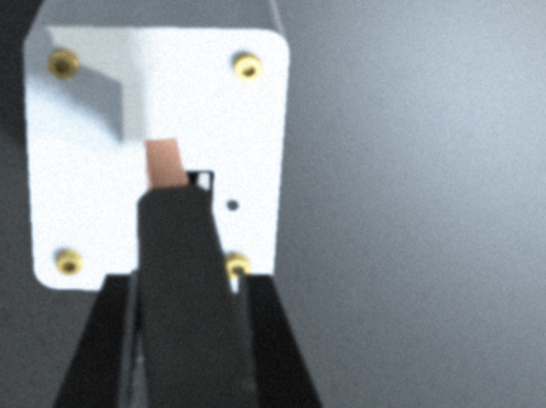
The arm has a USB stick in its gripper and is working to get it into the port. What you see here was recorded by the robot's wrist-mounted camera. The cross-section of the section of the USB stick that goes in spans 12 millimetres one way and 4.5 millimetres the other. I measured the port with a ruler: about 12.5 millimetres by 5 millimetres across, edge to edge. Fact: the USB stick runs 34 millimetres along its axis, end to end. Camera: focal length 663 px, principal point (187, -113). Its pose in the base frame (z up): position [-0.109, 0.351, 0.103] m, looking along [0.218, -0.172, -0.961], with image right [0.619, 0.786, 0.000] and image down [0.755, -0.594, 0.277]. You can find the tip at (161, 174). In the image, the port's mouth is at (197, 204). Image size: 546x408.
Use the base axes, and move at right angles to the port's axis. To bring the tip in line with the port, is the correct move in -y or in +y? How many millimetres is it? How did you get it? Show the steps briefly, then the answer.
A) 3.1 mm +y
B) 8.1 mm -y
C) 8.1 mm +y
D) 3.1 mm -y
Move right ≈ 5.2 mm, along [0.63, 0.78, 0.00]
Move away from the camera ≈ 11.3 mm, along [0.78, -0.63, 0.00]
y: 5.2 × 0.78 + 11.3 × -0.63 = -3.1 mm
Final answer: D

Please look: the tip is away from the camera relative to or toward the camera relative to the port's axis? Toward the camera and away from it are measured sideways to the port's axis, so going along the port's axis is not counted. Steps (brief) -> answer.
Tip at (161, 174), port at (197, 204)
Gap along the axis ≈ 7.3 mm
Pushed straight in, it lands at (163, 139)
Its miss has a component of 64.1 px toward the camera
Scale that way ≈ 5.7 px/mm
Offset = 64.1 / 5.7 = 11.2 mm
Final answer: toward

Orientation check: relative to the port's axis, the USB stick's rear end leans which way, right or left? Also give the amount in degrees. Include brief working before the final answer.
Tip at (161, 174)
20 mm back along its center line: (182, 306)
If it were straight, that would be at (154, 306)
The difference has a component of 28.5 px right
At about 9.47 px/mm, that's 28.5 / 9.47 = 3.0 mm
Its rear end leans asin(3.0 / 20) = 9° that way, so its tip points left
Final answer: right, 9°

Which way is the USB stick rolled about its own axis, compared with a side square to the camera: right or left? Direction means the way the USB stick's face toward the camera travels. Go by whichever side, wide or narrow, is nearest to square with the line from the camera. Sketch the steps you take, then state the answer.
Across its tip, its midline runs from (144, 176) to (177, 172)
Square to the camera, that would run from (144, 178) to (177, 171)
So it's rolled about 7° right
Final answer: right

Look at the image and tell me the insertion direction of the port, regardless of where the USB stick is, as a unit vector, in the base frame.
[0.00, 0.00, -1.00]

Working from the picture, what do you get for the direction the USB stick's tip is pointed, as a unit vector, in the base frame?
[-0.10, -0.11, -0.99]

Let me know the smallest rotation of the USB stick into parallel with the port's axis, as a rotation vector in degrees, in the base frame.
[6, -6, 0]
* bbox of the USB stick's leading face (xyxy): [143, 135, 178, 212]
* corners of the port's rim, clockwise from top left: (181, 168), (215, 169), (212, 238), (179, 237)
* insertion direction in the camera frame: [0.00, -0.28, 0.96]
